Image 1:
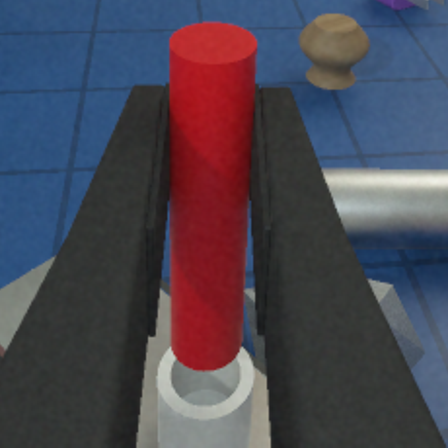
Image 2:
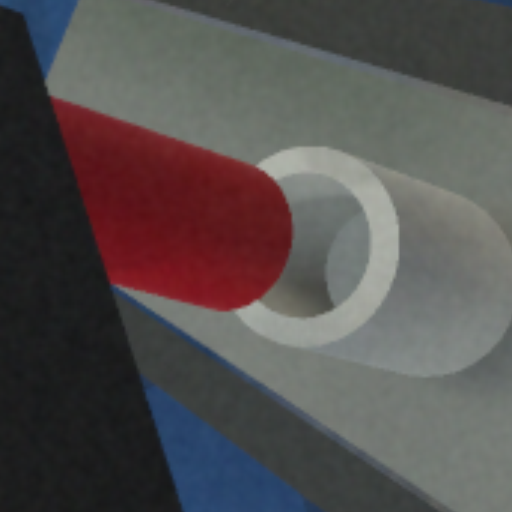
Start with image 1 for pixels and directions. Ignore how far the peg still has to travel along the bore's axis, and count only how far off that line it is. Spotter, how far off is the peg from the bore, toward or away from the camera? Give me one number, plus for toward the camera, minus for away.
+1.4 mm

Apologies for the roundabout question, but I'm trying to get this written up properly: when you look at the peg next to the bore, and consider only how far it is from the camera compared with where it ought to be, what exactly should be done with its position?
Move it farther from the camera

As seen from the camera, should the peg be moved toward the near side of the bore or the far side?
far
